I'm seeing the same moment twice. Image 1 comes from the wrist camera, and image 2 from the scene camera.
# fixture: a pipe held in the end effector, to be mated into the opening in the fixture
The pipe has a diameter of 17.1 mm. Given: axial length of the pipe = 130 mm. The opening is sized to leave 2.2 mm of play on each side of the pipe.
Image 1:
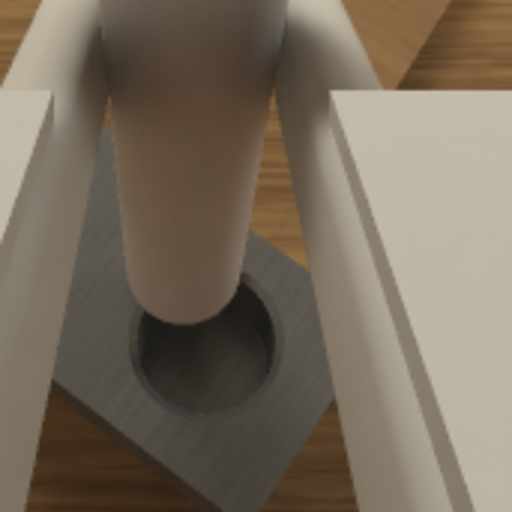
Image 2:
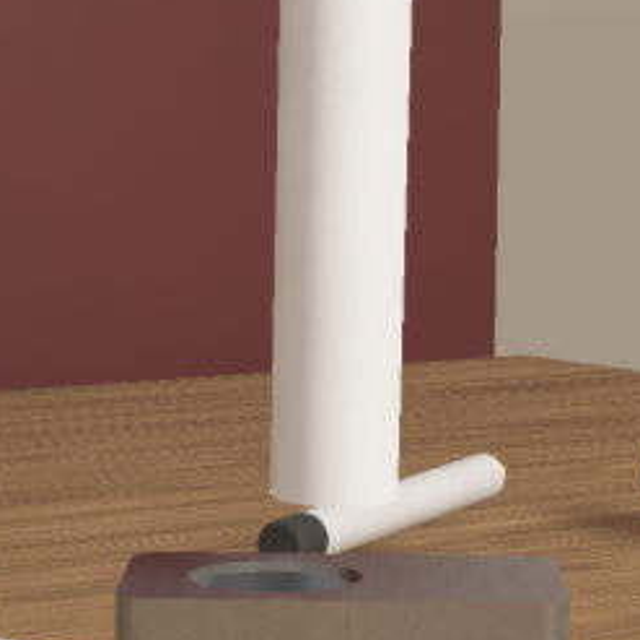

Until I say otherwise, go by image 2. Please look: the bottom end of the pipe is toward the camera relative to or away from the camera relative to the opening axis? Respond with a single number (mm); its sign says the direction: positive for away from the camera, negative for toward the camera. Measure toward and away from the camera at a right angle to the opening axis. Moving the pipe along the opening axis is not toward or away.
-5.3
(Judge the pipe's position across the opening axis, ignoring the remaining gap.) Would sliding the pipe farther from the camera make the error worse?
No
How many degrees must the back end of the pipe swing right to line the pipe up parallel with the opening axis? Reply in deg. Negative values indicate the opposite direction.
-0.8
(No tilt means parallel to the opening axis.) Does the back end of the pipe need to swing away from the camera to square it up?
Yes
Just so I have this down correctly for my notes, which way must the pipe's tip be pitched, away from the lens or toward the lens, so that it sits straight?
Toward
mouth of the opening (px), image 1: (206, 339)
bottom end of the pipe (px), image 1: (183, 266)
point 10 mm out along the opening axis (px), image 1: (206, 328)
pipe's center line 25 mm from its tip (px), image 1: (185, 220)
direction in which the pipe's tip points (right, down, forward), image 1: [-0.01, 0.45, 0.89]
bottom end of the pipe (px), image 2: (333, 495)
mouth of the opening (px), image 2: (275, 575)
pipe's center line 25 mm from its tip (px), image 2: (338, 309)
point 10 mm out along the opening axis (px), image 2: (275, 503)
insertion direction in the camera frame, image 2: [-0.01, 0.99, 0.15]
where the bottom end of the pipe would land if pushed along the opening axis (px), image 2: (332, 583)
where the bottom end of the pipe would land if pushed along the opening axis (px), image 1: (184, 281)
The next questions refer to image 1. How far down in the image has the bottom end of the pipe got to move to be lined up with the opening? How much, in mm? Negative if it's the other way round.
8.8
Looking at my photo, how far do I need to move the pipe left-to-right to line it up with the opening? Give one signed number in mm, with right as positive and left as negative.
+3.4 mm
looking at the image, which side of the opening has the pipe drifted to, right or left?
left
